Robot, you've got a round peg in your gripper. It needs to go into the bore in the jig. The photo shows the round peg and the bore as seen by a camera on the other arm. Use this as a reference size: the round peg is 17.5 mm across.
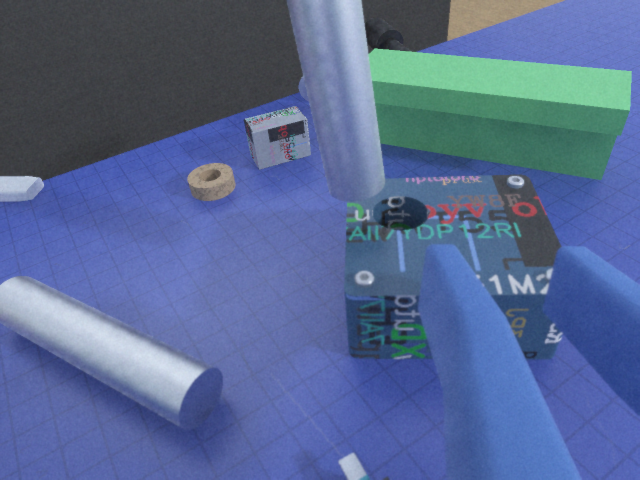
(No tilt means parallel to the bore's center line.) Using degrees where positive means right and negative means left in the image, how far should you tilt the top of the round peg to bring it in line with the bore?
6.7°
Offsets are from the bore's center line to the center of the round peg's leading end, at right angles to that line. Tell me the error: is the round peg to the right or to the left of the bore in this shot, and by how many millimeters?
To the left, 14 millimeters
